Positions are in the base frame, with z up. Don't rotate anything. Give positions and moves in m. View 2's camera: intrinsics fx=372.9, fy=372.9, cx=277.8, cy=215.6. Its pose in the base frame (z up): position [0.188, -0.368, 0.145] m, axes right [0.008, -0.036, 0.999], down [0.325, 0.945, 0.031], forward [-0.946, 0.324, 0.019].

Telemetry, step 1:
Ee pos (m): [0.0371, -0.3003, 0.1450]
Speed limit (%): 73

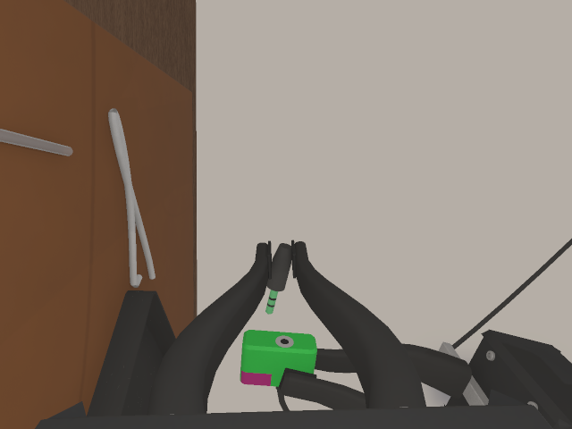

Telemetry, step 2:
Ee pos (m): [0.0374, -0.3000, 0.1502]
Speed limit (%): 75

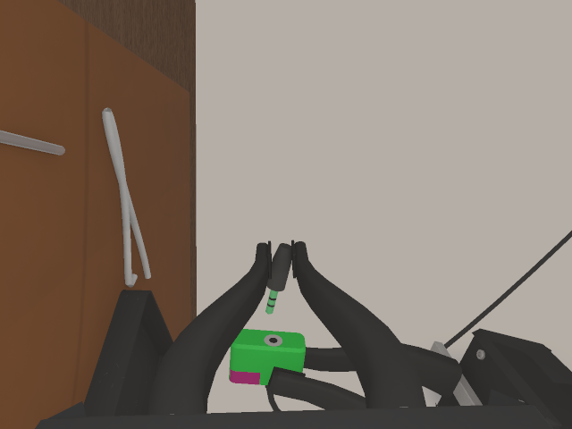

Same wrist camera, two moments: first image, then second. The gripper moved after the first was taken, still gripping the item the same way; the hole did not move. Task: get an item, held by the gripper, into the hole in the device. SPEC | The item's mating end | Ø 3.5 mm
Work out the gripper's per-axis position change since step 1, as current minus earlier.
[0.0003, 0.0003, 0.0052]
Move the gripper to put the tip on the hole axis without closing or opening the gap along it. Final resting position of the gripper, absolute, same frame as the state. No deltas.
[0.0411, -0.2998, 0.1533]
